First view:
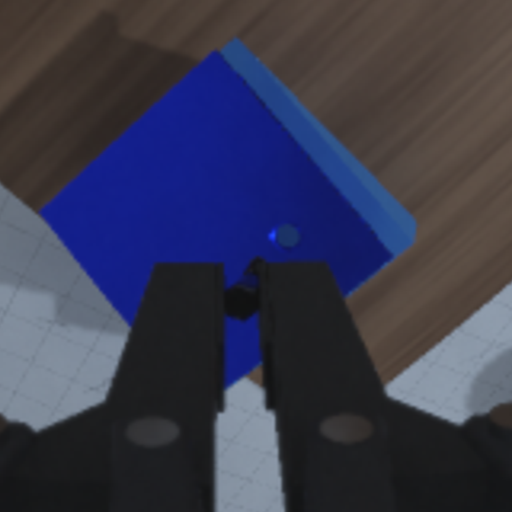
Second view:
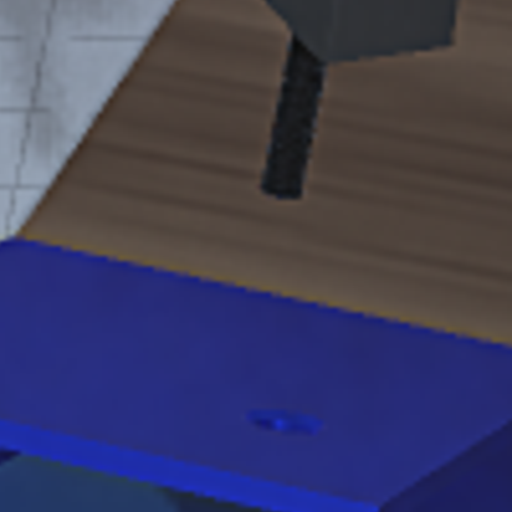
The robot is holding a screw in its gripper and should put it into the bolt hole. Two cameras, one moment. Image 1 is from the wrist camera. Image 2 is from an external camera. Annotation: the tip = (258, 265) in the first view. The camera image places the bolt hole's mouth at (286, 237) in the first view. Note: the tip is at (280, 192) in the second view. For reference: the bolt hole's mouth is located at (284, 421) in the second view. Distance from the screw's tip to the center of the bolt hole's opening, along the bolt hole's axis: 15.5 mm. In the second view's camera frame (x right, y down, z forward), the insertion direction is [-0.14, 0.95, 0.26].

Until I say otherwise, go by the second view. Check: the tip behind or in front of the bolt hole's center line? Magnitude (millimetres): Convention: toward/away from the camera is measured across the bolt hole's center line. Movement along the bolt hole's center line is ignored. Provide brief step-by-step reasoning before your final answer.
The second view: tip at (280, 192), bolt hole at (284, 421)
The first view: tip at (258, 265), bolt hole at (286, 237)
Let g be the gap along the axis, d the offset away from the second view's camera, and s the offset to the right in the second view
s ≈ -2.4 mm
In the second view it looks 15.1 mm out along the axis: 0.97 g + 0.26 d = 15.1
In the first view it looks 0.1 mm across the axis (right is positive): -0.97 d - 0.25 s = 0.1
Solving: g = 15.4 mm, d = 0.5 mm
So: 0.5 mm behind
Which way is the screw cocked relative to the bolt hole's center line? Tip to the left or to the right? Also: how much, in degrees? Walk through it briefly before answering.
Tip at (280, 192)
10 mm back along its center line: (308, 51)
If it were straight, that would be at (300, 46)
The difference has a component of 9.1 px to the right
At about 15.15 px/mm, that's 9.1 / 15.15 = 0.6 mm
Its back end leans asin(0.6 / 10) = 3° that way, so its tip points to the left
So: 3° left
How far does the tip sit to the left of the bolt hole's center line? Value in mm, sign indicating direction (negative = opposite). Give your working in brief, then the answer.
Tip at (280, 192), bolt hole at (284, 421)
Gap along the axis ≈ 15.5 mm
Pushed straight in, it lands at (250, 414)
Its miss has a component of 34.9 px to the left
Scale that way ≈ 14.82 px/mm
Offset = 34.9 / 14.82 = 2.4 mm
So: +2.4
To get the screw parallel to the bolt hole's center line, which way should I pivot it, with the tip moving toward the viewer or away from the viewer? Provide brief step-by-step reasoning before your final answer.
If it were straight, the screw would be seen about 78° from end-on
It's seen about 72° from end-on
Its back end leans 78 - 72 = 6° toward the viewer, so its tip points away from the viewer
So: toward
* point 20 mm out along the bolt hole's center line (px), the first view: (262, 260)
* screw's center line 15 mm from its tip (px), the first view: (247, 287)
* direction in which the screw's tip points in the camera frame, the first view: [0.07, 0.04, 1.00]
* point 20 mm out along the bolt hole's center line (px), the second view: (324, 133)
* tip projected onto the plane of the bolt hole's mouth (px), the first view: (277, 246)
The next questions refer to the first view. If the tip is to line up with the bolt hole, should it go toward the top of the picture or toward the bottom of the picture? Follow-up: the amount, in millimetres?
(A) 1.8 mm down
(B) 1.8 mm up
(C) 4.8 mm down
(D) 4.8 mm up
B
